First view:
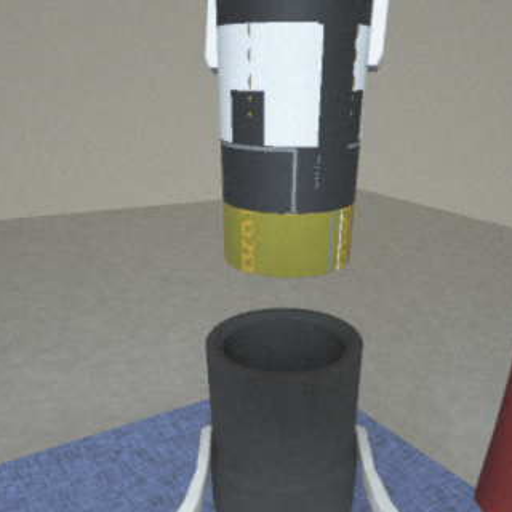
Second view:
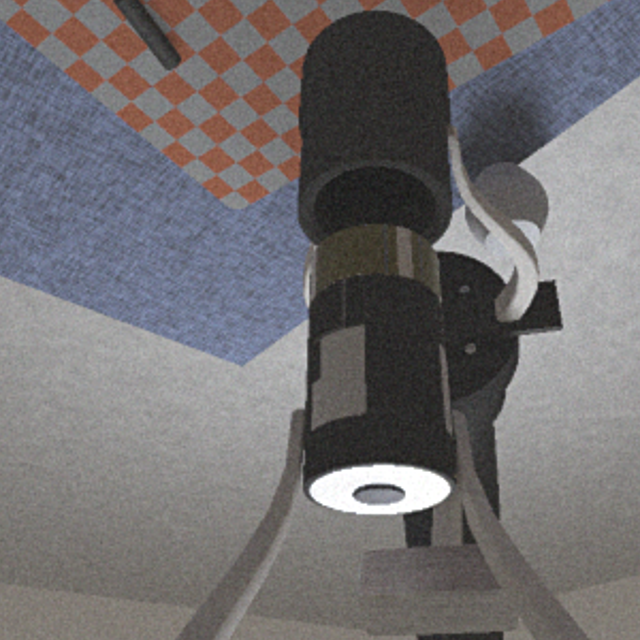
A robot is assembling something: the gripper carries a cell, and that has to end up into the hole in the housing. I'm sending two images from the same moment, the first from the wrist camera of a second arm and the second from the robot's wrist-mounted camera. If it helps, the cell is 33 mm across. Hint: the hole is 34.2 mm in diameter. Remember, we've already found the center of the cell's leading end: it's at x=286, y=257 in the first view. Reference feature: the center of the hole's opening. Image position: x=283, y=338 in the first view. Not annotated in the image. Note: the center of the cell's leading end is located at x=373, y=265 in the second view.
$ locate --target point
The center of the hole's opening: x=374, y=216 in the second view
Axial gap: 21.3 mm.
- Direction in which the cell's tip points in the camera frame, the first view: [0.00, 0.85, 0.52]
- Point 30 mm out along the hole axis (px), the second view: x=374, y=305
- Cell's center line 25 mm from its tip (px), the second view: x=375, y=348
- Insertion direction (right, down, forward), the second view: [0.02, -0.87, 0.50]
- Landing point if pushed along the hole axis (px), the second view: x=373, y=203
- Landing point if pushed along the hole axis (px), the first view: x=286, y=330
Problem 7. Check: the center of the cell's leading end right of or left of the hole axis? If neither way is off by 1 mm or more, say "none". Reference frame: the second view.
none
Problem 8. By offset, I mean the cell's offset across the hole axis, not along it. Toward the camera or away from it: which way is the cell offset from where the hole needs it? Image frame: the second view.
Toward
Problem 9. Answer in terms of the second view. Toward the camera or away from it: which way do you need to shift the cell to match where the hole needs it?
Away
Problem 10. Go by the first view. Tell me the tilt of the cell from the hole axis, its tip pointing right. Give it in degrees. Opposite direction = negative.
-1.0
